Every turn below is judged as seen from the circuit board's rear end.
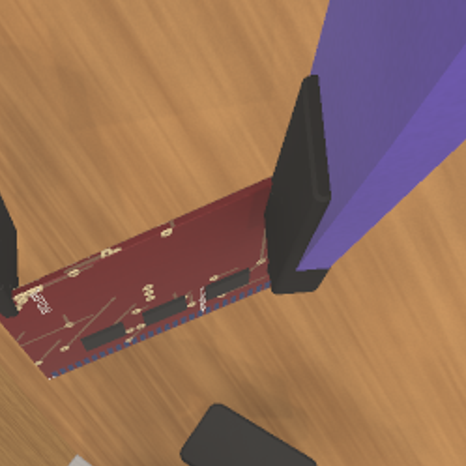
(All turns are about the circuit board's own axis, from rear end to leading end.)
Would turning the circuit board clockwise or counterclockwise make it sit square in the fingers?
Clockwise

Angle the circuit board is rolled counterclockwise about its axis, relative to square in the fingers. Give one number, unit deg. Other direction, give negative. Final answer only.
18
